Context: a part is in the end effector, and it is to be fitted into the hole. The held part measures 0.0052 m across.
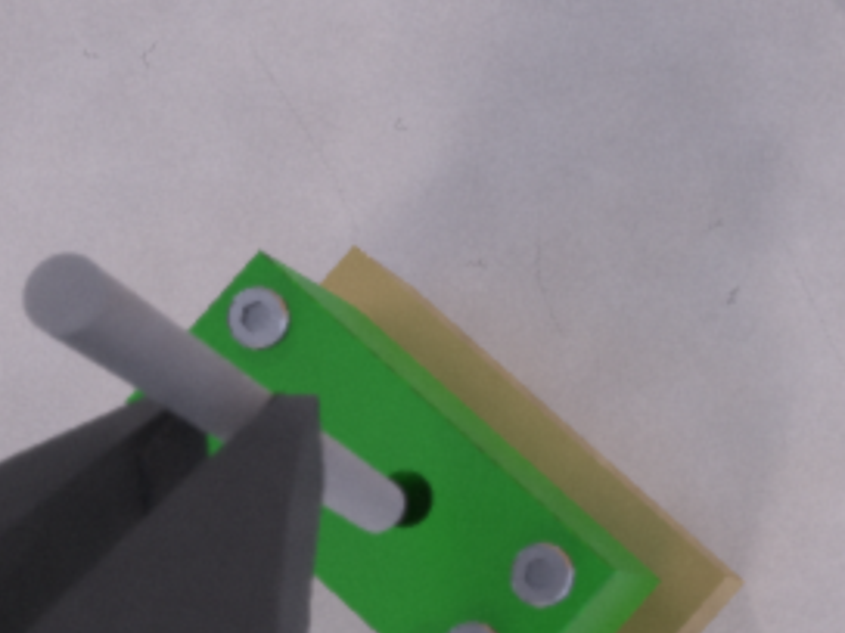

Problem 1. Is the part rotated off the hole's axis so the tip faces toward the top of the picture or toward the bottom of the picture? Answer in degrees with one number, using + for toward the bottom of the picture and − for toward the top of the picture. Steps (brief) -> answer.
Tip at (377,505)
50 mm back along its center line: (184,375)
If it were straight, that would be at (186,459)
The difference has a component of 81.2 px toward the top of the picture
At about 14.03 px/mm, that's 81.2 / 14.03 = 5.8 mm
Its tail end leans asin(5.8 / 50) = 7° that way, so its tip points toward the bottom of the picture
So: +7
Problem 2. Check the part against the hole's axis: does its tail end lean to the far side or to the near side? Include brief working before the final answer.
Tip at (377,505)
50 mm back along its center line: (184,375)
If it were straight, that would be at (186,459)
The difference has a component of 26.1 px to the far side
At about 13.53 px/mm, that's 26.1 / 13.53 = 1.9 mm
Its tail end leans asin(1.9 / 50) = 2° that way, so its tip points to the near side
So: far side
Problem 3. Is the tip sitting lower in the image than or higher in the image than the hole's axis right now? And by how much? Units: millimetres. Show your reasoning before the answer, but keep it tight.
Tip at (377,505), hole at (404,498)
Gap along the axis ≈ 12.1 mm
Pushed straight in, it lands at (408,512)
Its miss has a component of 12.5 px toward the bottom of the picture
Scale that way ≈ 9.66 px/mm
Offset = 12.5 / 9.66 = 1.3 mm
So: 1.3 mm lower
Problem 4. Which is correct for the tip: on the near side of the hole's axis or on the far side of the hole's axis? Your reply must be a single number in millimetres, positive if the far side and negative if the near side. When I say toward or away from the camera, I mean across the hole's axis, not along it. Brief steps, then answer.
Tip at (377,505), hole at (404,498)
Gap along the axis ≈ 12.1 mm
Pushed straight in, it lands at (408,512)
Its miss has a component of 7.4 px to the near side
Scale that way ≈ 9.43 px/mm
Offset = 7.4 / 9.43 = 0.8 mm
So: -0.8
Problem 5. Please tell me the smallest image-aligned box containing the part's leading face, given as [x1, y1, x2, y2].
[351, 478, 403, 531]
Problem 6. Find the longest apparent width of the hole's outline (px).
59
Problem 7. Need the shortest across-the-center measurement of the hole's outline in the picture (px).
57
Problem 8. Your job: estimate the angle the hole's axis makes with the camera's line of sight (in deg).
15
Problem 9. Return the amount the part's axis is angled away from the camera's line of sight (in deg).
19
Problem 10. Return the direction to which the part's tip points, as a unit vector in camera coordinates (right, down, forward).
[0.09, 0.21, 0.97]
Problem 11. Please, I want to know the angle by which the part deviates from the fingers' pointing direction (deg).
32
